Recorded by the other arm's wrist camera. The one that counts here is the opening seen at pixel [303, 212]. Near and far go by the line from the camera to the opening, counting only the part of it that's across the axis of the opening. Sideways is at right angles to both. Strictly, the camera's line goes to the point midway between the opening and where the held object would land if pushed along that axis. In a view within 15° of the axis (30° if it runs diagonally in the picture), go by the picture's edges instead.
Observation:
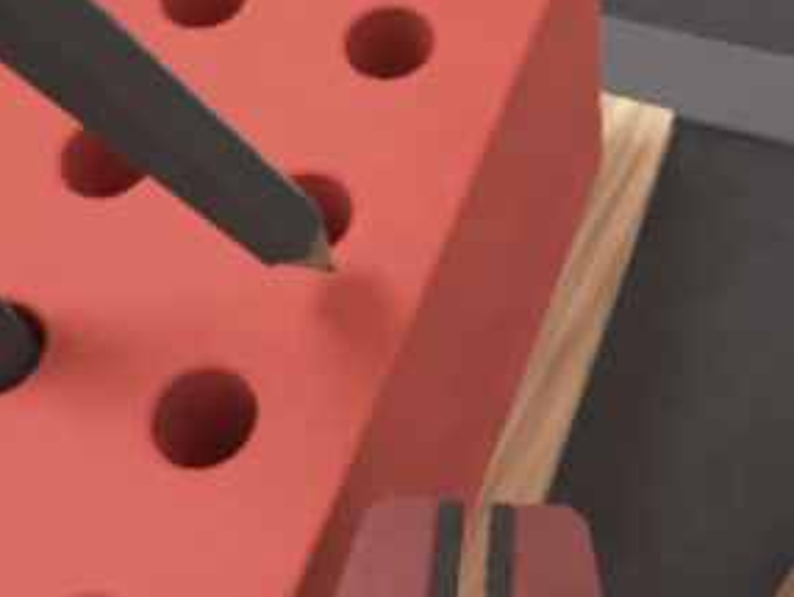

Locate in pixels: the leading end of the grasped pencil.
(331,268)
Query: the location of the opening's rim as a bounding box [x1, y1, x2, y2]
[253, 170, 352, 256]
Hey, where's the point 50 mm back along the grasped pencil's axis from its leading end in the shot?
(57,35)
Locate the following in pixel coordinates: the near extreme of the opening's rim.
(318,252)
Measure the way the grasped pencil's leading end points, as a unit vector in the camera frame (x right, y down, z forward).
[0.21, 0.41, 0.89]
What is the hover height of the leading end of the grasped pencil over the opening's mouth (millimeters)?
2.0 mm
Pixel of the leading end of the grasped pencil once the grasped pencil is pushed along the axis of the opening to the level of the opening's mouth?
(335,278)
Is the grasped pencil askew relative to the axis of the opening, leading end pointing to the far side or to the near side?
far side
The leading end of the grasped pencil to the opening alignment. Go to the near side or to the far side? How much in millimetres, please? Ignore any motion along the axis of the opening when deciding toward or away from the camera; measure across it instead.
far side, 8.4 mm
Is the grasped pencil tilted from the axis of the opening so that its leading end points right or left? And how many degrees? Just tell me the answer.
right, 13 deg
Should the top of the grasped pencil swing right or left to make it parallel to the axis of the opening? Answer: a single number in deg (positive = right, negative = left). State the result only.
13
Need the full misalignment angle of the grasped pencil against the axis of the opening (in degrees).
14 deg
